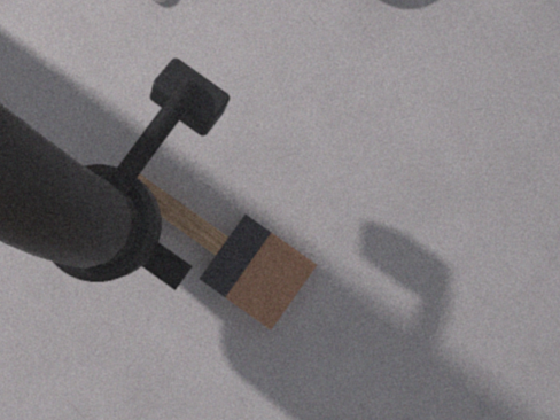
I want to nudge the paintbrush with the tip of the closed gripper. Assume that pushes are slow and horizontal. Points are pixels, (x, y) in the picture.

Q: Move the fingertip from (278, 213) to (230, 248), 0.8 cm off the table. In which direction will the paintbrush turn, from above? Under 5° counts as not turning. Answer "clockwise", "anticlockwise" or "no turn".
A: no turn
